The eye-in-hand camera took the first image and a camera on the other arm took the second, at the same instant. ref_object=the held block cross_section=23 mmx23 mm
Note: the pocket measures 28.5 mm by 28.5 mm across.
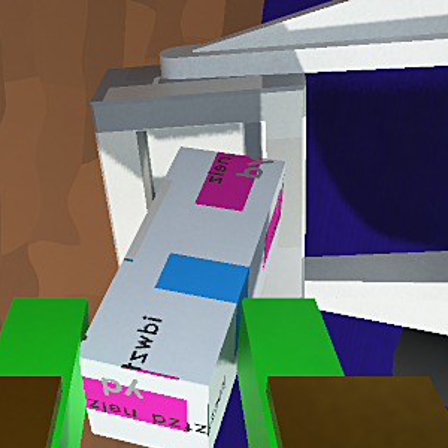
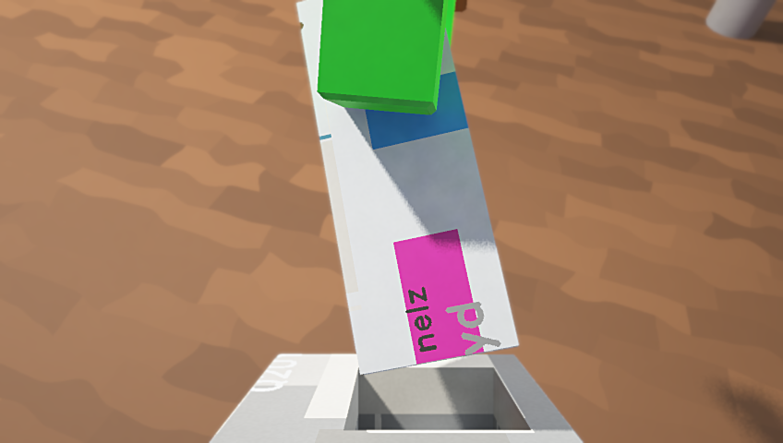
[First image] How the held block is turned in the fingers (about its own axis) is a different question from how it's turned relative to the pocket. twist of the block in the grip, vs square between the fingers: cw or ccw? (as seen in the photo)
ccw

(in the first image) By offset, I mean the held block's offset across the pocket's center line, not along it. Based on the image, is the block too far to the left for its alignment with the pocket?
No

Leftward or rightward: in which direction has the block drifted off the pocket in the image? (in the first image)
Rightward

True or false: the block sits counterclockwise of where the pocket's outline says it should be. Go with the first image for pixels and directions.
False.

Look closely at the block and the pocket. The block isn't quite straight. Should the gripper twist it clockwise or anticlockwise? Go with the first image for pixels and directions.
anticlockwise

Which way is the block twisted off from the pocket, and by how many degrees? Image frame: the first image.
Clockwise, 6°

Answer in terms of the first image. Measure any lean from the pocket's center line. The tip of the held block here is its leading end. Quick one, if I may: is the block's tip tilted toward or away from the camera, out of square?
Toward

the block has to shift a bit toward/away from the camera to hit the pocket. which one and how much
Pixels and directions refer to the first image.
away, 2.4 mm

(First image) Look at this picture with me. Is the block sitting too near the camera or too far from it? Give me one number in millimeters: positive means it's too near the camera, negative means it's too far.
+2.4 mm

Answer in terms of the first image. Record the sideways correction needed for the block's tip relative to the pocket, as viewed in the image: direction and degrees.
Left, 11°
